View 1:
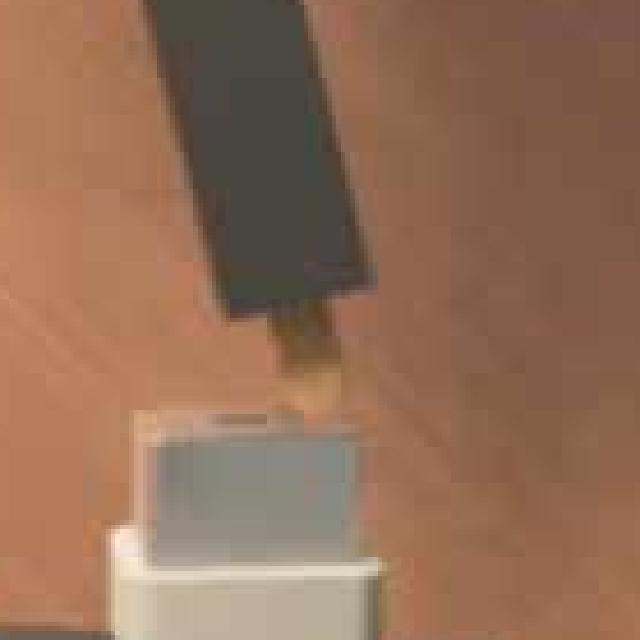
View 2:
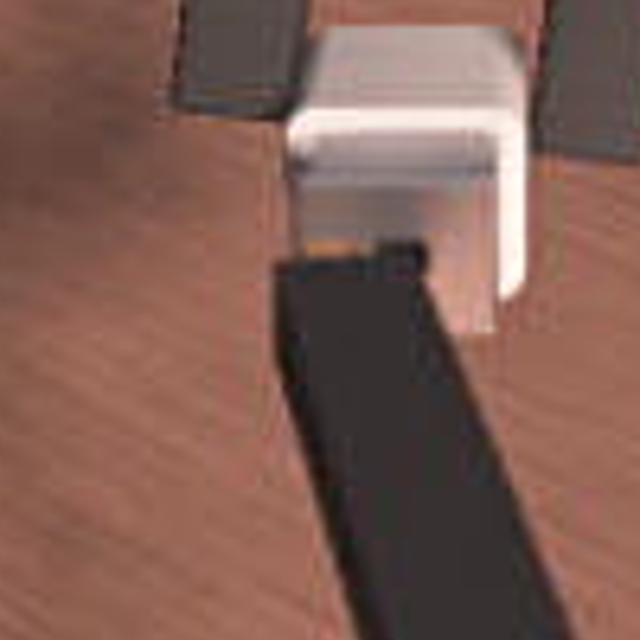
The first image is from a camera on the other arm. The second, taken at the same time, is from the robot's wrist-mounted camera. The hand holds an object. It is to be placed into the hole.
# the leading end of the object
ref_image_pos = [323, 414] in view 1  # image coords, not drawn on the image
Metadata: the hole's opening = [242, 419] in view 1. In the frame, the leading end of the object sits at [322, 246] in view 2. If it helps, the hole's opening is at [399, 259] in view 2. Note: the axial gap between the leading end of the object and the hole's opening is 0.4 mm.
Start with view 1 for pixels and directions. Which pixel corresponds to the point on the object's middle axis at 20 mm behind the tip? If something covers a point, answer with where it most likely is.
[244, 96]
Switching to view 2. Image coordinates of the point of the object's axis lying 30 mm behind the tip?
[418, 515]
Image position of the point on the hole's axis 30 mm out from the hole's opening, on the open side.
[370, 508]
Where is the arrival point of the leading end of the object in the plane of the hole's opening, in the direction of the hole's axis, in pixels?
[323, 243]
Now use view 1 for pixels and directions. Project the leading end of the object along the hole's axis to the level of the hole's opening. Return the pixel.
[323, 421]
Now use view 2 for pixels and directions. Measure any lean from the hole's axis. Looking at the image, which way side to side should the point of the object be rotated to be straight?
Right
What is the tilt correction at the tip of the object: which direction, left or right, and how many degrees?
Right, 14.6°
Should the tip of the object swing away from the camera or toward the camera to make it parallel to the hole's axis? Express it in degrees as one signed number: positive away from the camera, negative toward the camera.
1.5
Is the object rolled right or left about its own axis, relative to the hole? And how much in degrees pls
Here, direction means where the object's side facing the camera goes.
Can't tell exactly from this view: somewhere between 8.0° left and 20.0° right. I'd look again from closer, or from another side.
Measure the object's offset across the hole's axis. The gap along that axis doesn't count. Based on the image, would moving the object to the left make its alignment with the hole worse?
Yes
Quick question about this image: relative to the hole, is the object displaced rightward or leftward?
It's displaced leftward.
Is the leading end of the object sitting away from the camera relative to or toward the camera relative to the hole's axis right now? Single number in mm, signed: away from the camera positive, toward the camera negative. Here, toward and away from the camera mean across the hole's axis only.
-0.3
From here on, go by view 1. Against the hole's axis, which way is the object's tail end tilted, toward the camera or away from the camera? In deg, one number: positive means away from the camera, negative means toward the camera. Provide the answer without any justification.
1.4
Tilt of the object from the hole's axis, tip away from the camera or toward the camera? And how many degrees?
toward, 1.4°
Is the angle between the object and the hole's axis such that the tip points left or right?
right
